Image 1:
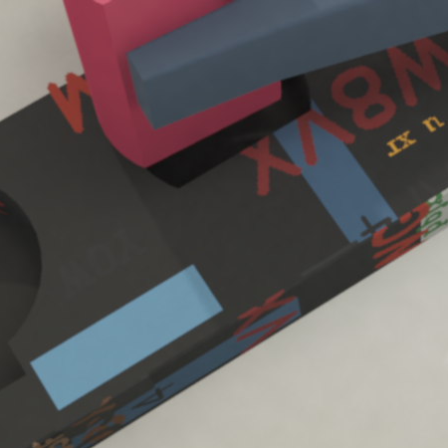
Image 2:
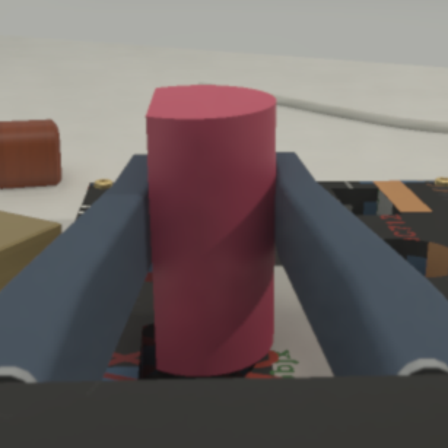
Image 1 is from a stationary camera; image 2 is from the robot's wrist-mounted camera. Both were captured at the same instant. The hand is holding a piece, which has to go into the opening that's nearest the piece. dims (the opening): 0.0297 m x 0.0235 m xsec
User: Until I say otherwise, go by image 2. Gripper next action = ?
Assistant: Swing the piece's rear end 2.4 degrees to the far side, pivoting on its lower end. Turn it 2.6 degrees counterclockwise, as seen from its rear end. Move the piece 4 mm left and 3 mm to the near side. Then guide it straight in.
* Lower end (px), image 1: (188, 91)
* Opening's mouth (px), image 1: (216, 107)
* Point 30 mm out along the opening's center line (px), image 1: (191, 9)
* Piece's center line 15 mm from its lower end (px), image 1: (179, 44)
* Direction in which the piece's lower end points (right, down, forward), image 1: [-0.02, 0.38, 0.92]
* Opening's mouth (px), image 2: (183, 353)
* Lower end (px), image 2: (202, 335)
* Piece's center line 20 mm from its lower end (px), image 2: (199, 244)
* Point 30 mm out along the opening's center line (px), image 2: (182, 209)
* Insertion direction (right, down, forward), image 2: [-0.01, 0.96, 0.28]
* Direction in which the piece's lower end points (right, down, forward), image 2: [0.01, 0.95, 0.32]
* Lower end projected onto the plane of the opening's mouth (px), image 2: (201, 346)
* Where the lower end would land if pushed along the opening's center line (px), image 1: (189, 98)
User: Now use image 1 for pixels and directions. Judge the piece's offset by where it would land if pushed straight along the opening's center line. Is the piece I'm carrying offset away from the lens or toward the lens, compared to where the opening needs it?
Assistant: It's offset away from the lens.
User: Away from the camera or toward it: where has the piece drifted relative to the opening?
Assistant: Away from it
